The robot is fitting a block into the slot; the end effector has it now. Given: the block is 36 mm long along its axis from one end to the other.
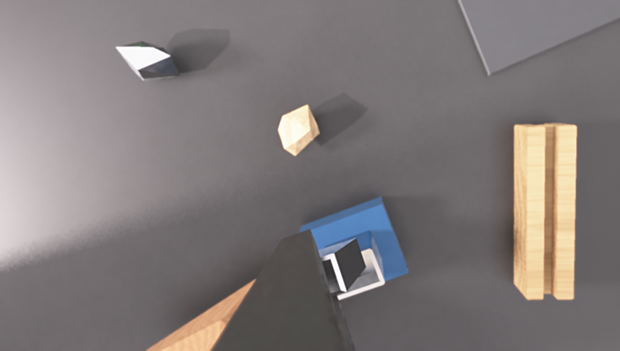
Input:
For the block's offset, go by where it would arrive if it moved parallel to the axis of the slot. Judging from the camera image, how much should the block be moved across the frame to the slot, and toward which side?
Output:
4.7 mm toward the right
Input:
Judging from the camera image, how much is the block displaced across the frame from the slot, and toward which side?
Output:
4.7 mm toward the left
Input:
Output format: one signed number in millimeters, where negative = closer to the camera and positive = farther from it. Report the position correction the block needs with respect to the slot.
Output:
14.8
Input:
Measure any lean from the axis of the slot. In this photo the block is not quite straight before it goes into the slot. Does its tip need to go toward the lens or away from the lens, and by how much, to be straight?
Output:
Toward the lens, 9°
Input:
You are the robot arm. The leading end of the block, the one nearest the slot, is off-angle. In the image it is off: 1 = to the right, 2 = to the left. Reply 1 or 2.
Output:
1
